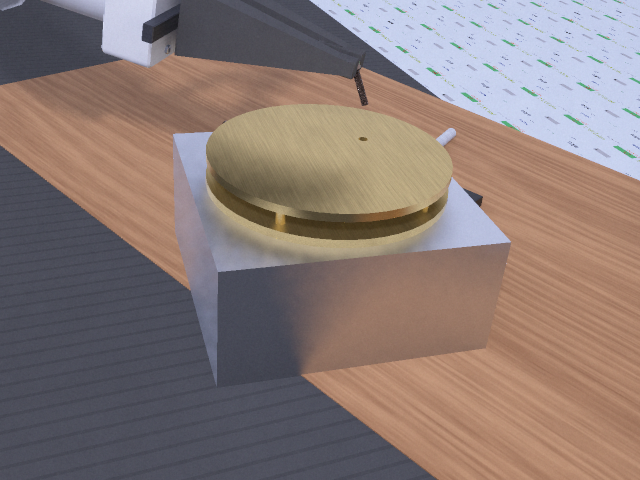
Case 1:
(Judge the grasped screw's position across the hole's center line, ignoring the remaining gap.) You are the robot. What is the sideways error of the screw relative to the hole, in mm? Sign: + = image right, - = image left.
-0.9 mm
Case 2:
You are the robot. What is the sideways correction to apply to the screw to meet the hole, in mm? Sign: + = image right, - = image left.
+0.9 mm
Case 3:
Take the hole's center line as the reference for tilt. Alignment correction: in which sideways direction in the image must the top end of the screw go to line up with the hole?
Right
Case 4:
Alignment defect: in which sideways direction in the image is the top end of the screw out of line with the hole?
Left
